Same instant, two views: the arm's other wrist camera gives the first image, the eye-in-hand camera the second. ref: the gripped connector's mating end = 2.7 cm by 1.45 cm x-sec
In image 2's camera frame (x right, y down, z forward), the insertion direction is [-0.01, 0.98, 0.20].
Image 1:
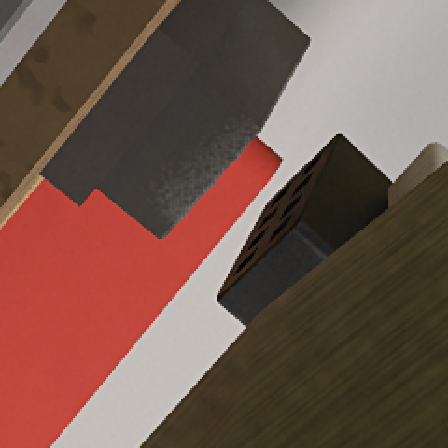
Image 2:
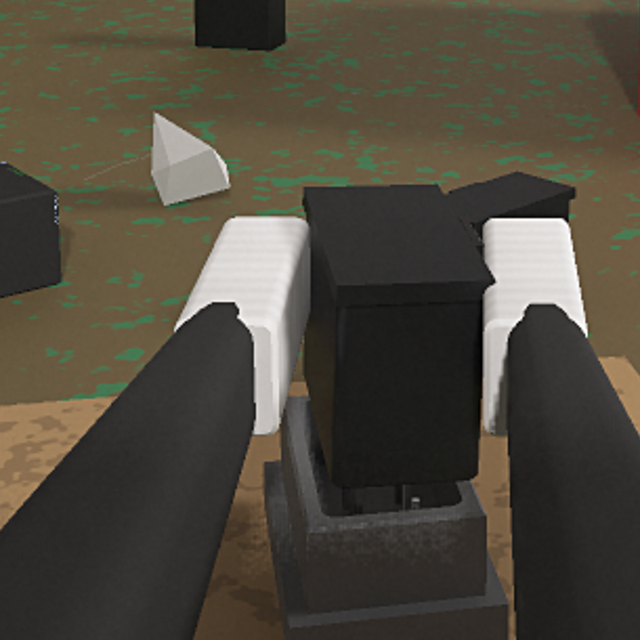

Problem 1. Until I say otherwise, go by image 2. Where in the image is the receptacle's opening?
(375, 450)
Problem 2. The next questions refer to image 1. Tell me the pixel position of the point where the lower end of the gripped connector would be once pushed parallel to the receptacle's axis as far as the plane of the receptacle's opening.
(224, 165)
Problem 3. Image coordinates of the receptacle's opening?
(241, 135)
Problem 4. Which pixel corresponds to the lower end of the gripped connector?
(280, 211)
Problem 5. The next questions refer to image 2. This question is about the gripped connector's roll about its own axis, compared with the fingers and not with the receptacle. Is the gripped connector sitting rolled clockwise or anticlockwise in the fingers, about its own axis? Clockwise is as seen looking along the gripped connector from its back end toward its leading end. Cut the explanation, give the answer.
Anticlockwise
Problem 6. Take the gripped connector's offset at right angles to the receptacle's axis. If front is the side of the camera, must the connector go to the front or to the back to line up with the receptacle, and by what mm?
To the back, 9.7 mm.
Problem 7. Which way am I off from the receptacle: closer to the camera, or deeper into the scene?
Closer to the camera.
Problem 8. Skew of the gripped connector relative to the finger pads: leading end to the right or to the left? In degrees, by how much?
3° left
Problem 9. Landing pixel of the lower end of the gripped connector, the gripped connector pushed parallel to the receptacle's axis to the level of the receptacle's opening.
(385, 493)
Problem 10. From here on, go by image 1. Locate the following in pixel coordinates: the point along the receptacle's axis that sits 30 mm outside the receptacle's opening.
(425, 293)
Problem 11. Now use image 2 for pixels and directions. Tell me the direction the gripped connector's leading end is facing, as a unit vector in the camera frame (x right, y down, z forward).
[-0.04, 0.98, 0.20]
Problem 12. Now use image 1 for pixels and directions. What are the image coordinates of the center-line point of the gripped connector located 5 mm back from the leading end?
(311, 240)
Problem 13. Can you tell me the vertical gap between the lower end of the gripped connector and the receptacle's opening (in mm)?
8.2
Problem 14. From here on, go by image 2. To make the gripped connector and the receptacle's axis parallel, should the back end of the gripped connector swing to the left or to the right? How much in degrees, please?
2° left
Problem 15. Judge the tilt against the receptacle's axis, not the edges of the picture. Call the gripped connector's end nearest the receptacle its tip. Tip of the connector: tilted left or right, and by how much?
Left by 2°
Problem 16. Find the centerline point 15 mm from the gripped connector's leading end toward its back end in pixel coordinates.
(390, 285)
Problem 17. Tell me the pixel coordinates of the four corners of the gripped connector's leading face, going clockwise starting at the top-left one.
(301, 369), (429, 362), (481, 481), (332, 491)
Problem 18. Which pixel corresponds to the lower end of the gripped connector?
(385, 421)
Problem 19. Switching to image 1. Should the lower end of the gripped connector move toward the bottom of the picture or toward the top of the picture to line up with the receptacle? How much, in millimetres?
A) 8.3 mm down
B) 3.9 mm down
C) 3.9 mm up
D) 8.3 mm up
C
